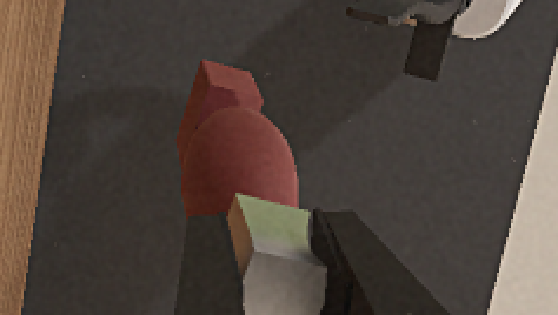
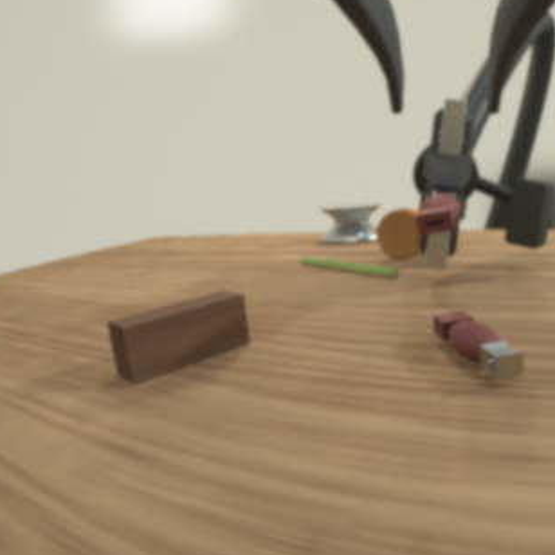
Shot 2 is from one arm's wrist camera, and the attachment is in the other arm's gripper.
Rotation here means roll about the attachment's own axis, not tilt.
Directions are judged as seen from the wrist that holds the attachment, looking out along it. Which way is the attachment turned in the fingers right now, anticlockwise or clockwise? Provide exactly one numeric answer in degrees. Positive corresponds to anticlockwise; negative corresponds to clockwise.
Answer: -17
